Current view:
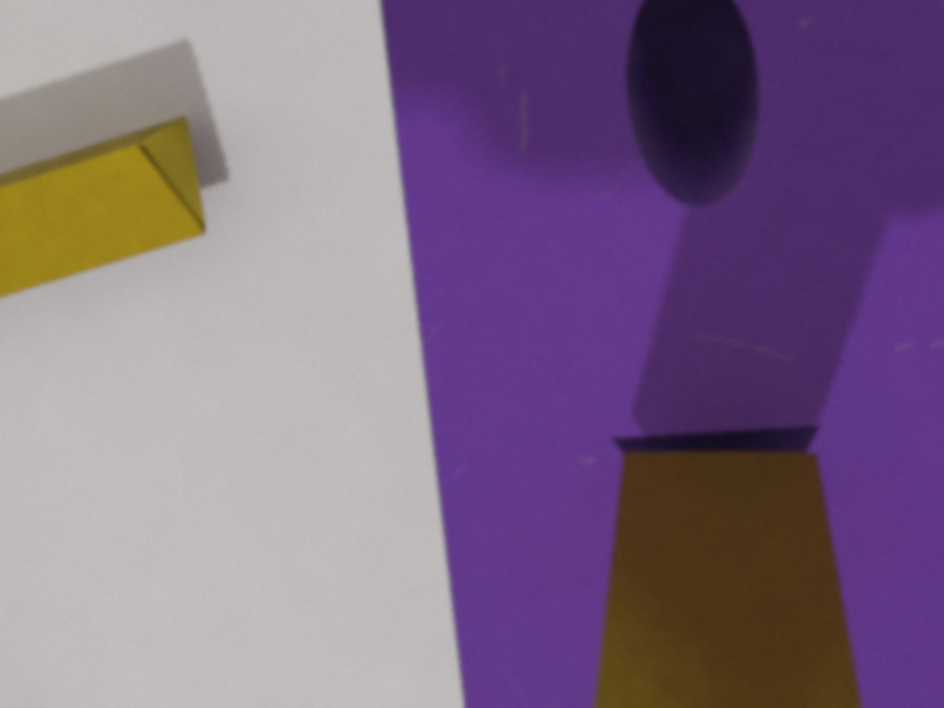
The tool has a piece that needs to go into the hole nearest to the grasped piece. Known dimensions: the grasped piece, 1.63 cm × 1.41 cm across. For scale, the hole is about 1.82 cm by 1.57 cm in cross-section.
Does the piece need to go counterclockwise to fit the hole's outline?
Yes

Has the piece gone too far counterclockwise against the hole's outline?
No

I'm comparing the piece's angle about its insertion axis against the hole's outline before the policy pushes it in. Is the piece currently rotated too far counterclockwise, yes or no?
No.
